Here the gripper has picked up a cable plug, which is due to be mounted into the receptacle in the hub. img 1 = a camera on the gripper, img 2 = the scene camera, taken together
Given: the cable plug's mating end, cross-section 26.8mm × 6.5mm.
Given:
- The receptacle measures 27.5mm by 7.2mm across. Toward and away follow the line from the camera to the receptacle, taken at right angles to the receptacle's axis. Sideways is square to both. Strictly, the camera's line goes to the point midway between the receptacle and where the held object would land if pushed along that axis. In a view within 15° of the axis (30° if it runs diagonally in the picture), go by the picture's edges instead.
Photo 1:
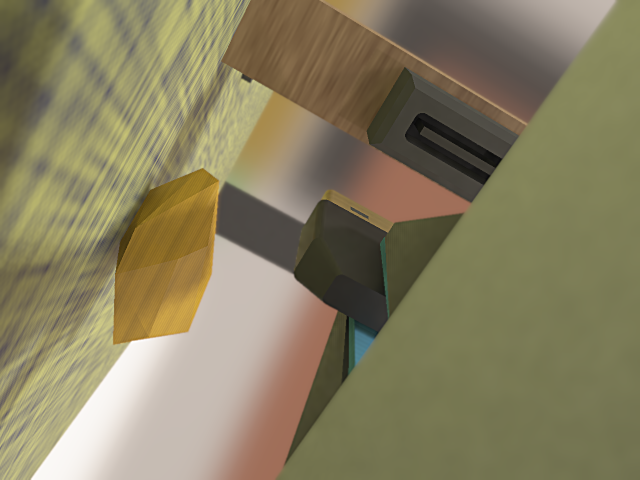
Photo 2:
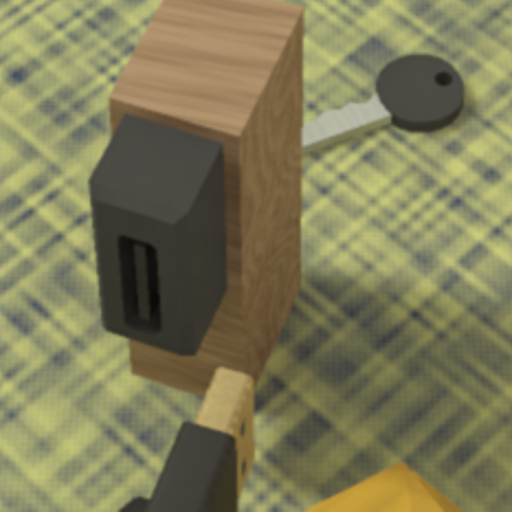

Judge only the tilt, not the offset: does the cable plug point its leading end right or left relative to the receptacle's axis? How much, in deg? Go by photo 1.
Right, 1.6 deg
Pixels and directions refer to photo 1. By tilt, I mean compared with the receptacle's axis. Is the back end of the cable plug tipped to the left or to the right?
left
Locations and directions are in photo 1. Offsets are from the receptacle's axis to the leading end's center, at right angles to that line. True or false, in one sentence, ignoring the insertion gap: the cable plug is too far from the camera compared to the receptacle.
True, it is too far from the camera.
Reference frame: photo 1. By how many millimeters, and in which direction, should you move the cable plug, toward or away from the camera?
4.3 mm toward the camera
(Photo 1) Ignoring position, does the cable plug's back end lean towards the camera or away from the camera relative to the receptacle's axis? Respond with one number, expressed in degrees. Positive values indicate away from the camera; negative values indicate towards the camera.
1.2
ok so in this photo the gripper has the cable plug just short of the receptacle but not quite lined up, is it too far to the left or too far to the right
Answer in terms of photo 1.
too far to the left
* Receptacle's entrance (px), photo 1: (462, 154)
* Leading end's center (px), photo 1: (374, 228)
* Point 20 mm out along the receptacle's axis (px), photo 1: (482, 179)
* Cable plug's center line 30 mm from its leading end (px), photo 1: (381, 294)
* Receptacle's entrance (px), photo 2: (140, 287)
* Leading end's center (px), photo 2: (236, 414)
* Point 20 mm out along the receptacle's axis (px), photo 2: (91, 383)
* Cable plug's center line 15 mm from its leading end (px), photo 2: (205, 490)
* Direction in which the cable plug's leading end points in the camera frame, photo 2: [0.31, -0.67, 0.67]
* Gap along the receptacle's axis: 11.1 mm
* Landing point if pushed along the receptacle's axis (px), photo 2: (260, 360)
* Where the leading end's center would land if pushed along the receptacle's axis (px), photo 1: (372, 211)
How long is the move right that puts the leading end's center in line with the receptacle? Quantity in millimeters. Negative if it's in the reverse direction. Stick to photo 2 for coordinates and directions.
-23.8
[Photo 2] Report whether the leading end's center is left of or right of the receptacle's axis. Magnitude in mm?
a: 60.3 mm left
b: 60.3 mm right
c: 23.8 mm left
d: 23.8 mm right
d
